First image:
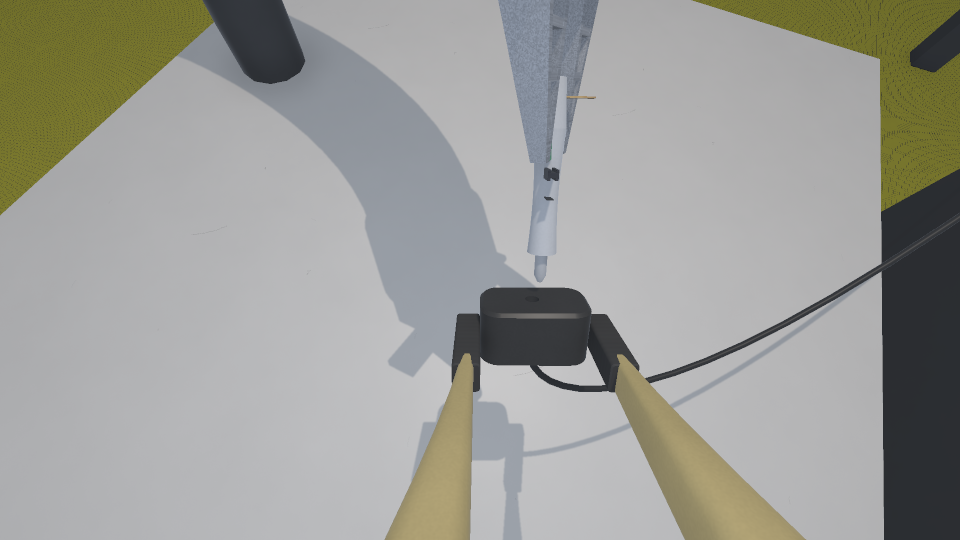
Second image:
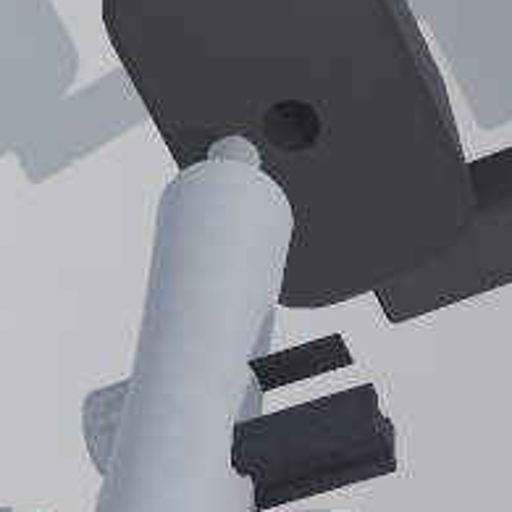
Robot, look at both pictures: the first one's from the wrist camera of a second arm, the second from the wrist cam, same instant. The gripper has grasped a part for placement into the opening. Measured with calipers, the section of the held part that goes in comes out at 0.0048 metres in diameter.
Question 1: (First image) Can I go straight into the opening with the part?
Not yet. Swing the part's back end 4° nearer to the camera, pivoting on its tip. Shift the part 2 mm to the left and 5 mm nearer to the camera. Then push it straight in.
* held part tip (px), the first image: (539, 281)
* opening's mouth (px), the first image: (532, 299)
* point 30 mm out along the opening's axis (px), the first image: (536, 226)
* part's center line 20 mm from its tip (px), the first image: (542, 233)
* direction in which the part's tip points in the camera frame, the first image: [-0.02, 0.95, 0.32]
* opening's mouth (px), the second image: (291, 125)
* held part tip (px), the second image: (236, 144)
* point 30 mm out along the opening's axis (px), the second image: (299, 314)
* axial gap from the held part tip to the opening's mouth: 6 mm
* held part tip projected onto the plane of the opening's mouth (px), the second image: (237, 115)
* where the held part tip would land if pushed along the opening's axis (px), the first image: (538, 294)
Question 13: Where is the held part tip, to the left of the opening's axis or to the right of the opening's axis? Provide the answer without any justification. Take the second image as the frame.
left
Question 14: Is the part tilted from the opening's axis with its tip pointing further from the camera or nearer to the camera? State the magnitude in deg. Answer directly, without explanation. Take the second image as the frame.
1° nearer
